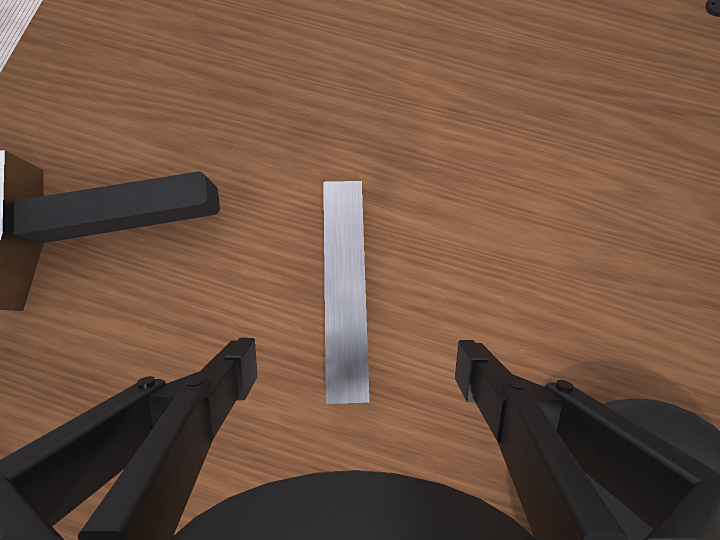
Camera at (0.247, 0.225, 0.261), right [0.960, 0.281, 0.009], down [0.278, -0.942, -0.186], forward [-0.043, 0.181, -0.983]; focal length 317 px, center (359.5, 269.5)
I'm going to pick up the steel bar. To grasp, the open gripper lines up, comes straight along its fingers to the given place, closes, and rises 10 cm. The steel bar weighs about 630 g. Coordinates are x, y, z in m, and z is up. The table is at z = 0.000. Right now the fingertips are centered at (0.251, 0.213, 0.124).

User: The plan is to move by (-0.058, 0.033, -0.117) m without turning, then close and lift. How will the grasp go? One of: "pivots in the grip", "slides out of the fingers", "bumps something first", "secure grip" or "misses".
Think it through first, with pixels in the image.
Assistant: Open fingertips: (247, 283) and (350, 284)
Their height above the table: 0.008 m
Way in: a finger hits the steel bar at (357, 299).
Answer: bumps something first

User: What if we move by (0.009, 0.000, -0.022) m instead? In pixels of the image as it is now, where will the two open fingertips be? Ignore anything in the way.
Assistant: (287, 359) and (460, 360)

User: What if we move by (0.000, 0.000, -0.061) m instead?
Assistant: (288, 349) and (425, 350)

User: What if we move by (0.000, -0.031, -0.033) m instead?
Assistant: (255, 414) and (421, 415)
